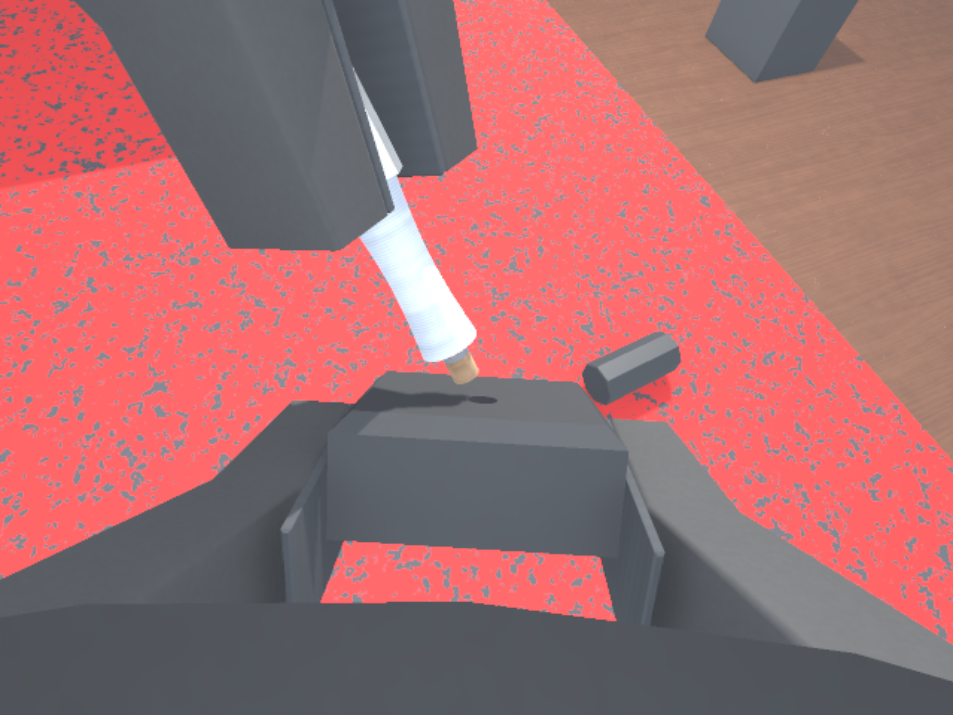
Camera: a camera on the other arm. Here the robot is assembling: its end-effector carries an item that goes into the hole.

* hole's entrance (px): [482, 399]
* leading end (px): [467, 376]
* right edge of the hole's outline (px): [497, 400]
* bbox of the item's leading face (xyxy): [455, 368, 479, 384]
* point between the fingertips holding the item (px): [363, 193]
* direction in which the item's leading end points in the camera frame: [0.42, 0.81, 0.40]
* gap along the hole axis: 3.0 mm
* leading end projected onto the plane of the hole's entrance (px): [465, 397]

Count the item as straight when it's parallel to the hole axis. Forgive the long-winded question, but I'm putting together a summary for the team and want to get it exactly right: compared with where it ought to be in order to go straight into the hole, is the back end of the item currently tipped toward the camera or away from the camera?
Toward
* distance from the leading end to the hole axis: 2.4 mm
